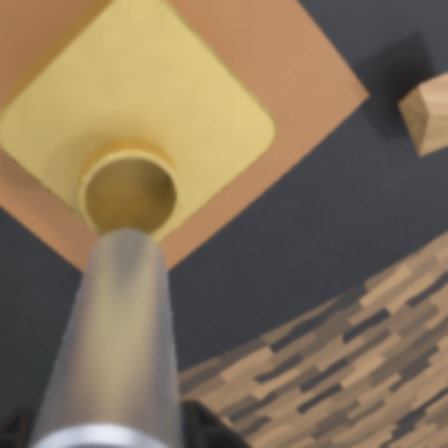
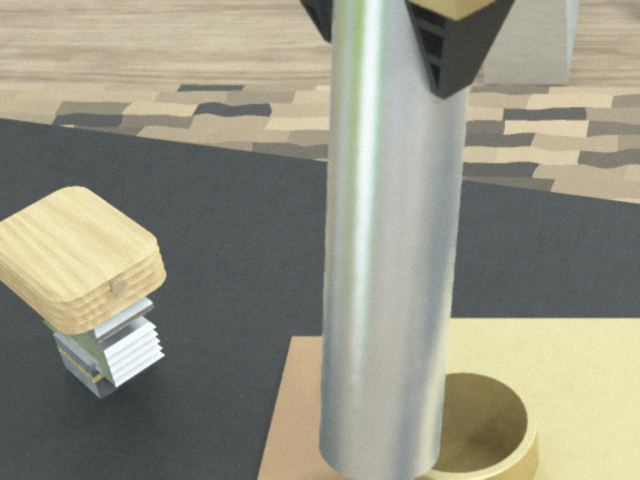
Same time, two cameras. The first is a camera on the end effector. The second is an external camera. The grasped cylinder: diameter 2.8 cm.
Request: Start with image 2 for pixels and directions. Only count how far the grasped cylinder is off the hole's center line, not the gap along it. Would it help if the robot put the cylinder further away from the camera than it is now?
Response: Yes
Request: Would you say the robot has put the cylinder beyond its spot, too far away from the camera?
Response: No
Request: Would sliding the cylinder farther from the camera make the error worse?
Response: No
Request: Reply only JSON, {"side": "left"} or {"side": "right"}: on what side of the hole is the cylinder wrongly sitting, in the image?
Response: {"side": "left"}
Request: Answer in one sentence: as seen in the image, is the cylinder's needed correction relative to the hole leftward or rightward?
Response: Its needed correction is rightward.
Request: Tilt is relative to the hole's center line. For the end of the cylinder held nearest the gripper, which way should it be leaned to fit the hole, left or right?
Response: left
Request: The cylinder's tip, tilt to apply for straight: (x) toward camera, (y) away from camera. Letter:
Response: y
